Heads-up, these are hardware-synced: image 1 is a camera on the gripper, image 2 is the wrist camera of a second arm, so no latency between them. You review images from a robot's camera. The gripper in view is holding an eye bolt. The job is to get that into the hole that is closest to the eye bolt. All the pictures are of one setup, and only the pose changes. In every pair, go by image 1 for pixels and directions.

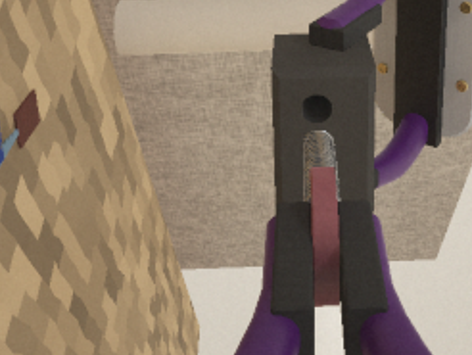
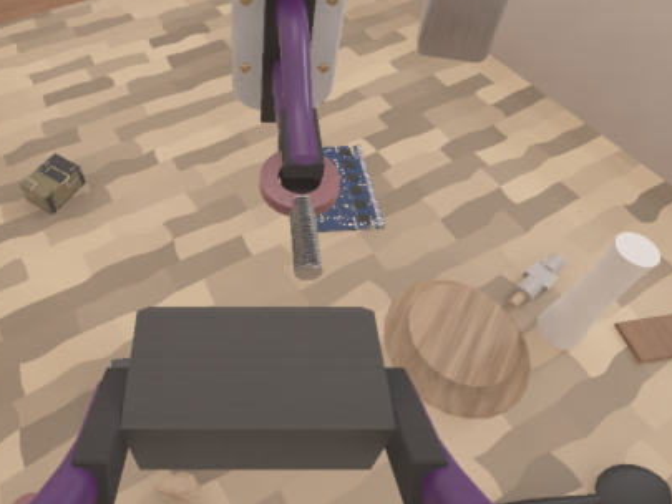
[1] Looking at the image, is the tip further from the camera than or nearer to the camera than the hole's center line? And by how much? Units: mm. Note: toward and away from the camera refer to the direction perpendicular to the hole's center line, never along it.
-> 0.0 mm
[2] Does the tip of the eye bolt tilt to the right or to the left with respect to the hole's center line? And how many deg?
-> 0.0 degrees
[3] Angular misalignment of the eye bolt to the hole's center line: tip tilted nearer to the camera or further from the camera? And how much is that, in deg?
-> 0.0 degrees
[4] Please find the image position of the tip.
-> (318, 143)

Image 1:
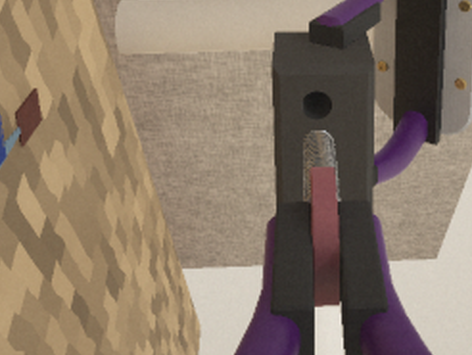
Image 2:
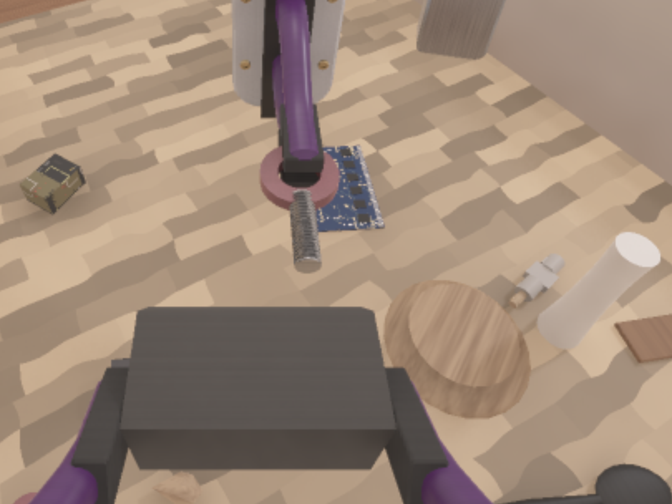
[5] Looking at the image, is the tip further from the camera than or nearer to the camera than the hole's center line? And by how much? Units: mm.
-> nearer, 0.1 mm
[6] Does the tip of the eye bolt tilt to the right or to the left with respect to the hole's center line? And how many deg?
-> left, 0.1 degrees
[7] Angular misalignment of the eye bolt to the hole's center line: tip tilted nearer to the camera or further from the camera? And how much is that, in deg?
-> 0.0 degrees
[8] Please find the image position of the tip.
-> (318, 143)

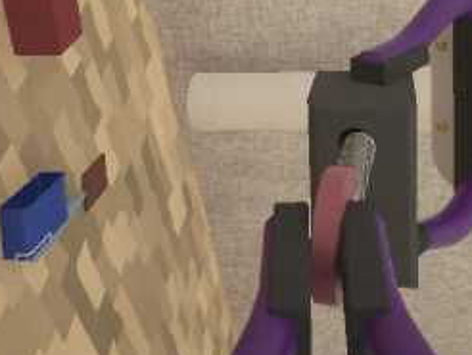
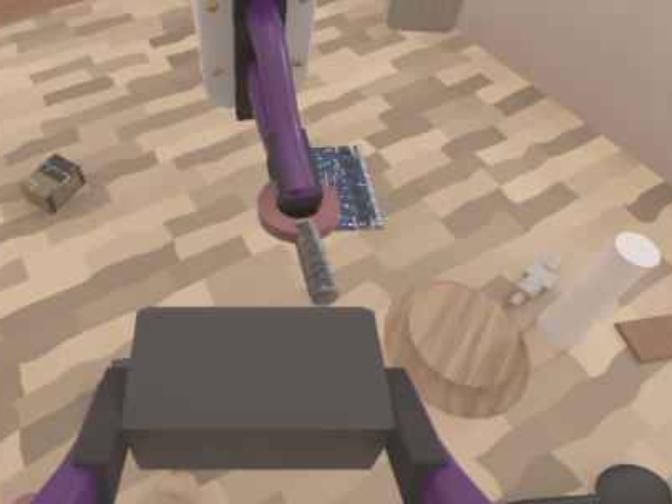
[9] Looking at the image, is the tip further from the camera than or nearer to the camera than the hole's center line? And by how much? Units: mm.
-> nearer, 3.6 mm
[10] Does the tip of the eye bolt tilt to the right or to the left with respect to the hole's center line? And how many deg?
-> right, 5.9 degrees
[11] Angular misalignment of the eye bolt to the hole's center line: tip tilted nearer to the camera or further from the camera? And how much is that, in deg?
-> nearer, 8.2 degrees
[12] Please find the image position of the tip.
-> (359, 145)

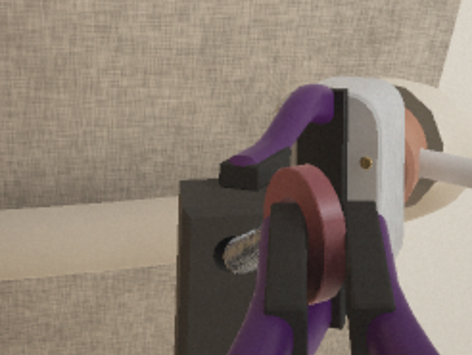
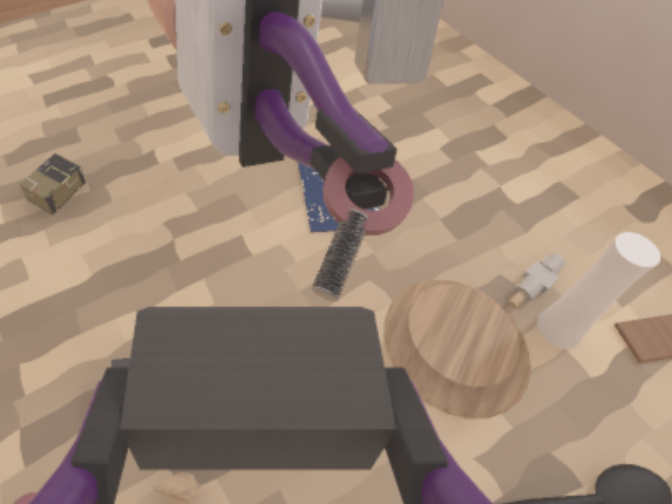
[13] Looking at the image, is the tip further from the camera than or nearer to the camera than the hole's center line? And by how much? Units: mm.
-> nearer, 3.1 mm
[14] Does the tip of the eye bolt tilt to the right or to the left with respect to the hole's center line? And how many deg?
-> left, 22.7 degrees
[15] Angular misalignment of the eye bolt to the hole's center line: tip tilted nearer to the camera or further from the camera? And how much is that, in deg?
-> further, 22.0 degrees
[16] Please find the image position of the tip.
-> (238, 256)

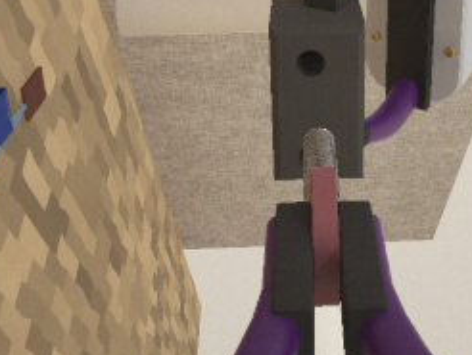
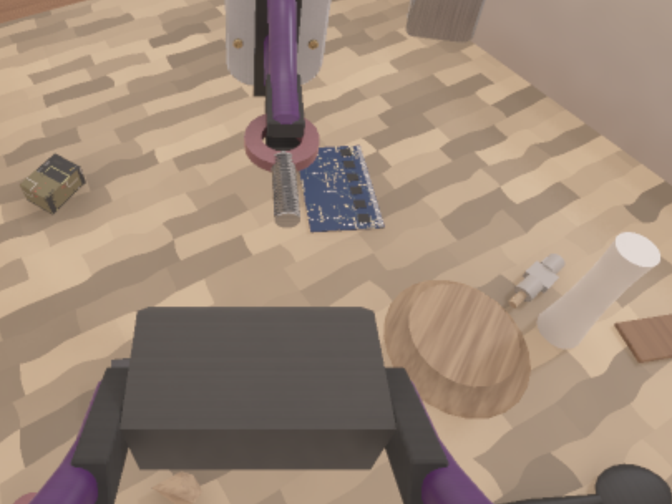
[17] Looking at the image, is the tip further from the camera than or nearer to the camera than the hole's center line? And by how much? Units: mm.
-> further, 4.8 mm
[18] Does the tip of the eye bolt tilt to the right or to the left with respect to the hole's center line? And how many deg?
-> 0.0 degrees
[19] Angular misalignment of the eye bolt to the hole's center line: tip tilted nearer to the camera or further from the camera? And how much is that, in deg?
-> 0.0 degrees
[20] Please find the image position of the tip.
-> (318, 141)
